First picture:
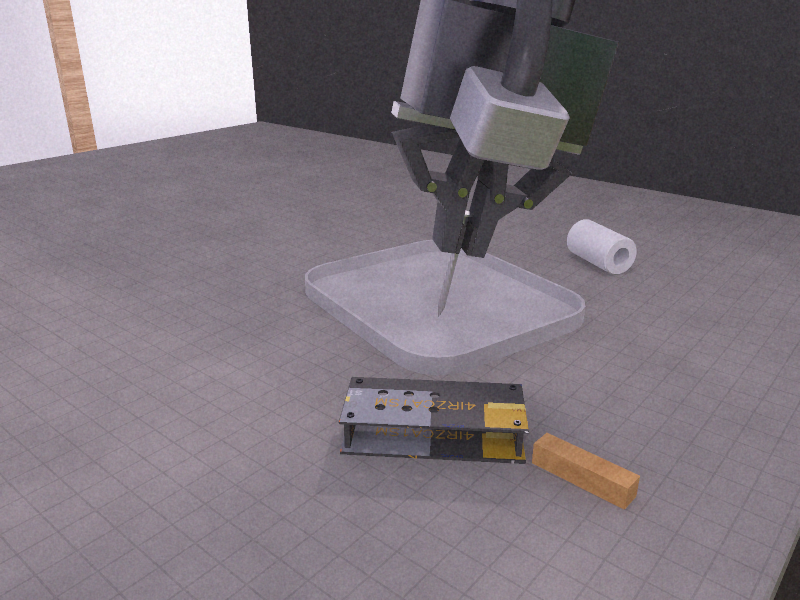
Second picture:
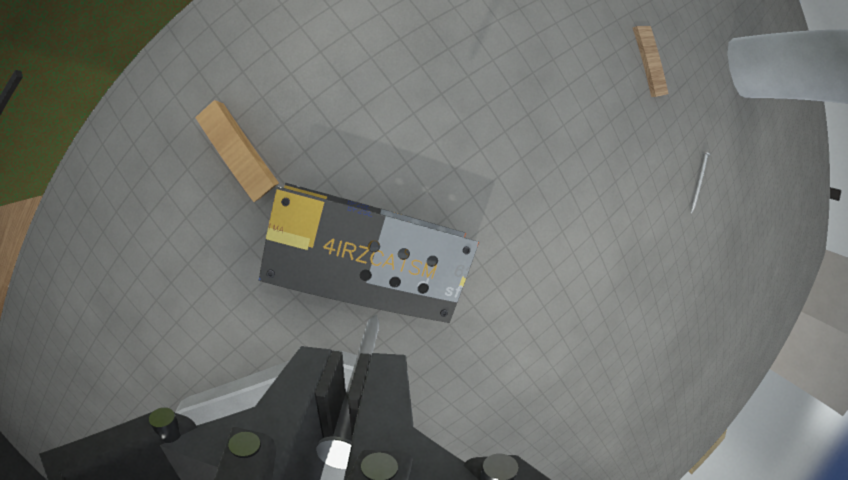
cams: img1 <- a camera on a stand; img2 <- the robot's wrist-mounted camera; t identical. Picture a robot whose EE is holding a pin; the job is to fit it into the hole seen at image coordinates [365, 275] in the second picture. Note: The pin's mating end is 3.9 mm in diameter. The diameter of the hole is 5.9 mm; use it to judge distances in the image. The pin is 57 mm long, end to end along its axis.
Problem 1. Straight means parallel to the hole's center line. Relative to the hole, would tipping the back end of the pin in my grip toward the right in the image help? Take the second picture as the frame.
Yes

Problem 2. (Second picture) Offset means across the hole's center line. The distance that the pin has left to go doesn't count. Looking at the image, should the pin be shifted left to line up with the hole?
Yes

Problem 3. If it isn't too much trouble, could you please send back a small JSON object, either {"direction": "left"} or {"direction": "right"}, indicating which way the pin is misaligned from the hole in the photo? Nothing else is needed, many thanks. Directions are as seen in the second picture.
{"direction": "right"}

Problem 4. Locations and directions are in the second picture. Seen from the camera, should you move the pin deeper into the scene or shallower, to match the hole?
Deeper
